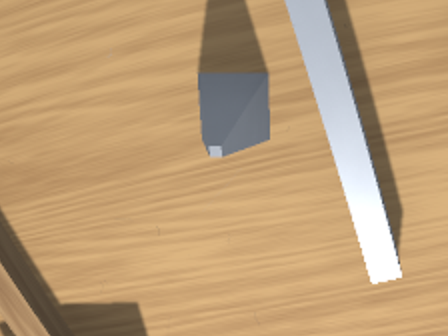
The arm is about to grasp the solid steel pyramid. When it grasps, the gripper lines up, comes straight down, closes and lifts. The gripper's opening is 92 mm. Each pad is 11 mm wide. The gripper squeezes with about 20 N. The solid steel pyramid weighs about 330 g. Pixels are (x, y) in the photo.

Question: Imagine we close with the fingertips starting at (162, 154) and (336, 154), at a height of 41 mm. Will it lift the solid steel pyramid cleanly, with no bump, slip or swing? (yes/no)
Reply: yes
